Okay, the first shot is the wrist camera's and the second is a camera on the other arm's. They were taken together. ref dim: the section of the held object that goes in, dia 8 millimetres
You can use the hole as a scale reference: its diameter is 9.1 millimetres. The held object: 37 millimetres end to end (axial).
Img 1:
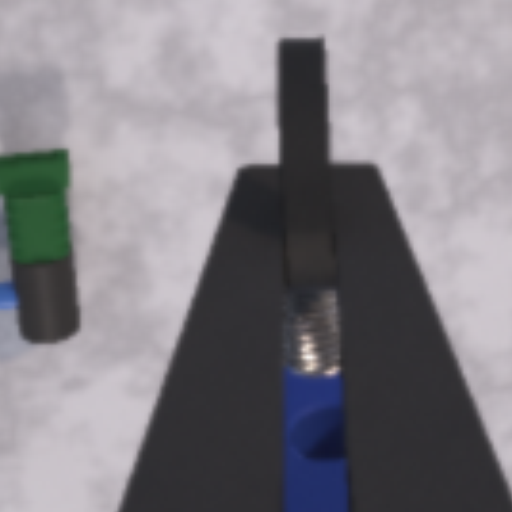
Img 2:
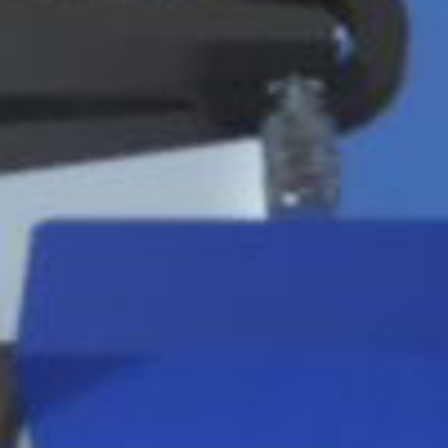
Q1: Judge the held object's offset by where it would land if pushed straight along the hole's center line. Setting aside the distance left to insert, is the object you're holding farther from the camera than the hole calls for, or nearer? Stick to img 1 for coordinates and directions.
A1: Farther
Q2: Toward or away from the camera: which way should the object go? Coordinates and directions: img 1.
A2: Toward the camera
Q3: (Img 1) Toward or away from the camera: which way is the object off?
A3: Away from the camera
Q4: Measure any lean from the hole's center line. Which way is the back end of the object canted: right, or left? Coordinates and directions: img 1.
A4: It's canted right.
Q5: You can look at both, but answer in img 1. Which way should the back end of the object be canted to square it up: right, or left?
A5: It should be canted left.
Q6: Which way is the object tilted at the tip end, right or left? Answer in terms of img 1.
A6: Left
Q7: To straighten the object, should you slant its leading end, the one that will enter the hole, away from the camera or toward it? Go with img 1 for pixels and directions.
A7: toward
